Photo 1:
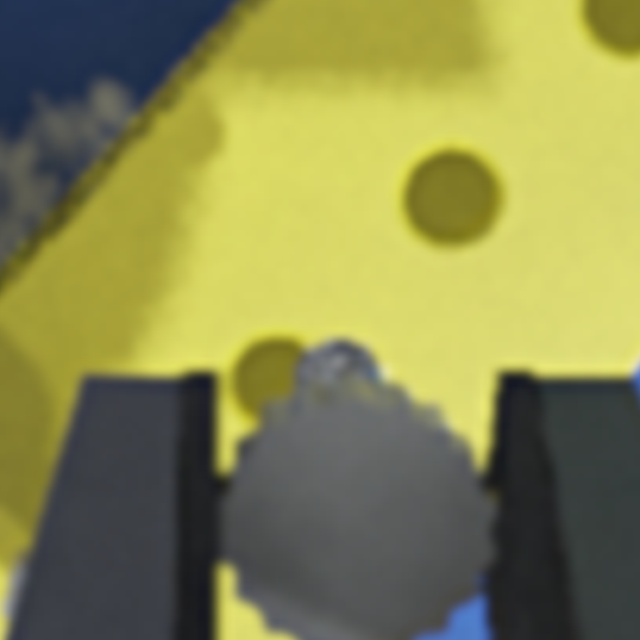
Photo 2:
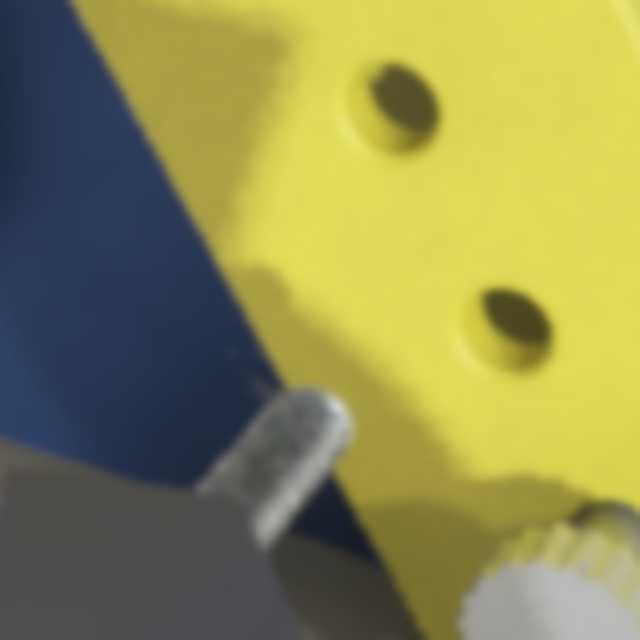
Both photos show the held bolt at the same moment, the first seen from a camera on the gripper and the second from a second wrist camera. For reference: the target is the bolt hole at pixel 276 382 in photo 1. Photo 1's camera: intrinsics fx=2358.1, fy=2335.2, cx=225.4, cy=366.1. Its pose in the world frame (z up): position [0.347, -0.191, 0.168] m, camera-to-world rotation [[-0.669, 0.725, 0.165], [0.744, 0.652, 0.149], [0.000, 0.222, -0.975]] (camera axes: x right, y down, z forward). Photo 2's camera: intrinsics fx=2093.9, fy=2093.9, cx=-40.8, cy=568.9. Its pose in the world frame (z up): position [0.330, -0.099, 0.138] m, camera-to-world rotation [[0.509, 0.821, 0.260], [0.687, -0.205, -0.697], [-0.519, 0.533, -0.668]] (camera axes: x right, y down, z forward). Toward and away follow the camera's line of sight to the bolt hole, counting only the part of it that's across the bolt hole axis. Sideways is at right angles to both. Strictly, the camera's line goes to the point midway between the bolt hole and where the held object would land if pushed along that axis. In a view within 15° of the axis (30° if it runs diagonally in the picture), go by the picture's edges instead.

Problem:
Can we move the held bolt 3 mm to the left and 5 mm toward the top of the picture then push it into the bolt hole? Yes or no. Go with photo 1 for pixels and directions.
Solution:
No. That move goes the wrong way. Shift the held bolt 3 mm to the left and 5 mm toward the bottom of the picture. Then slide it straight in.
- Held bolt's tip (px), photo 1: [339, 377]
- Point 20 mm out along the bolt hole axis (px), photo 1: [284, 463]
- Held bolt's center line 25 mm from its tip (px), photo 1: [352, 504]
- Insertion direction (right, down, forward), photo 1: [0.00, -0.22, 0.97]
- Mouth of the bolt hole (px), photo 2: [503, 334]
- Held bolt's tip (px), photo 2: [312, 421]
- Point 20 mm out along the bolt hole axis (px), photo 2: [383, 492]
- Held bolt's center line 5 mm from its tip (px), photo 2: [275, 466]
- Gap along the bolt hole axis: 21 mm
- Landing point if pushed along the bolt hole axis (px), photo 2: [445, 262]
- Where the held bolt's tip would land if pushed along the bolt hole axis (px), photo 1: [324, 303]
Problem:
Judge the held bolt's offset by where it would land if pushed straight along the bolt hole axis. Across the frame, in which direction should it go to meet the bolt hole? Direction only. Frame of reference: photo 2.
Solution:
right
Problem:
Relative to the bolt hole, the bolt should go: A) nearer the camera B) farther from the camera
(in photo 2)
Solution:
B
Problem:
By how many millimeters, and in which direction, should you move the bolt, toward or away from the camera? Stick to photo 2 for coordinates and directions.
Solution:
2 mm away from the camera
